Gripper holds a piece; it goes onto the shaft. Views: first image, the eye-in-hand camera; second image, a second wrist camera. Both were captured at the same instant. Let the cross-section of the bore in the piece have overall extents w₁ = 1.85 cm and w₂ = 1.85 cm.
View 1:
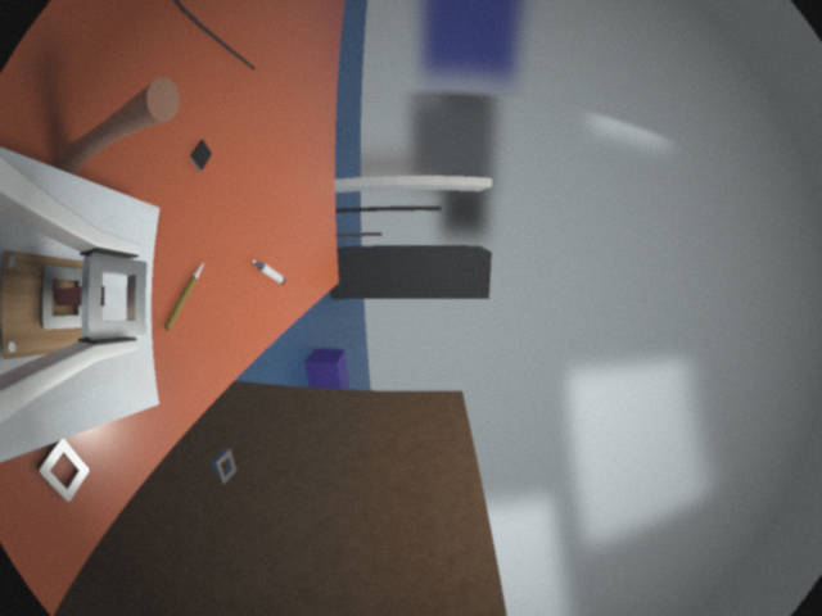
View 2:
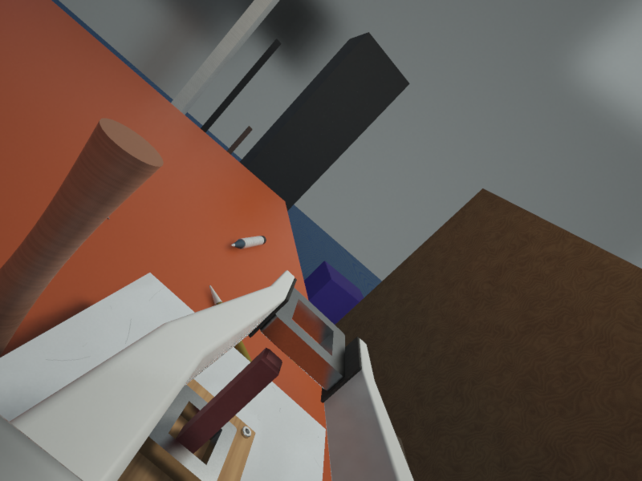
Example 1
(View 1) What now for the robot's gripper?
It's lined up and straight, so slide it straight on.
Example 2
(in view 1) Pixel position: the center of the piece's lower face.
(110, 297)
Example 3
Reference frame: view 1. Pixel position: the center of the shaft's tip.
(98, 295)
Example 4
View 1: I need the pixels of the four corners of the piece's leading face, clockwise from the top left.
(83, 254), (138, 263), (137, 333), (81, 339)
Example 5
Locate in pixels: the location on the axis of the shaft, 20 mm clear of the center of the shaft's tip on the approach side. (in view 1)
(119, 294)
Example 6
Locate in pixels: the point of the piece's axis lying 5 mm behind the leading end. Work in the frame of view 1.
(115, 297)
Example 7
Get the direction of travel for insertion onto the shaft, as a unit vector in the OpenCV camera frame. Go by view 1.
[-1.00, 0.00, 0.00]
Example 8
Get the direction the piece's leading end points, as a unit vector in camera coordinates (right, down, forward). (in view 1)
[-1.00, 0.00, 0.00]
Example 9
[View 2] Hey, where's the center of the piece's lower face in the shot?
(299, 339)
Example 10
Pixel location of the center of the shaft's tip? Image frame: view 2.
(274, 358)
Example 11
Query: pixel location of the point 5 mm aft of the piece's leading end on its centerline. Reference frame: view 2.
(308, 330)
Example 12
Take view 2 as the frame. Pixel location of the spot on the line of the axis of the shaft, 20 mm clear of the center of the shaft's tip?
(312, 323)
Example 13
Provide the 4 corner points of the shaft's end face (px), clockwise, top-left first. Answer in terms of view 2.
(269, 349), (281, 360), (279, 369), (266, 357)
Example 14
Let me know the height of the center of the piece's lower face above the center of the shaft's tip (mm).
12 mm
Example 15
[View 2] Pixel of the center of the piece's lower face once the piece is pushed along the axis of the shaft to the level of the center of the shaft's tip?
(276, 361)
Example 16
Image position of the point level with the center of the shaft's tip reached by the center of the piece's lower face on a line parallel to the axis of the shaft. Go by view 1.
(98, 298)
